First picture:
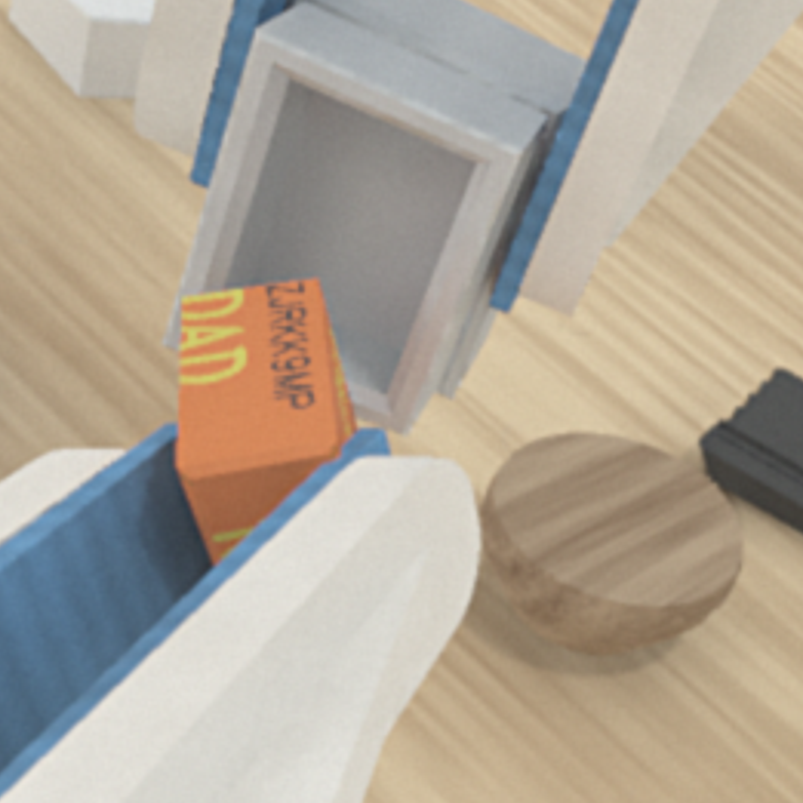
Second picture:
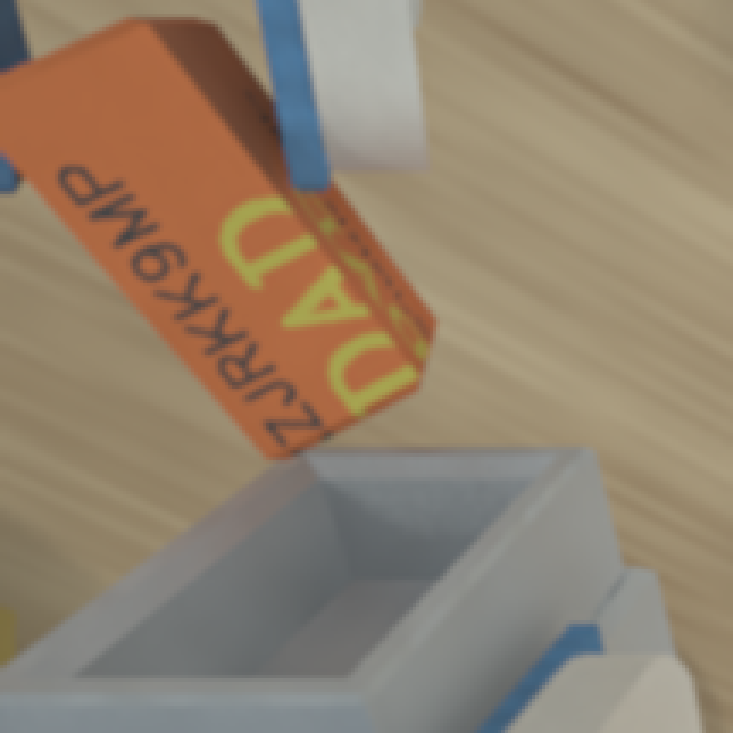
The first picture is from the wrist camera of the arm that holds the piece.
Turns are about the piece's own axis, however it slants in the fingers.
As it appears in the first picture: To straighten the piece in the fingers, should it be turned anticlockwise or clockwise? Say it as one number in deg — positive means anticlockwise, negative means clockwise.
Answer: 5.6

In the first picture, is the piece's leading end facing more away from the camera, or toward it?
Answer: away
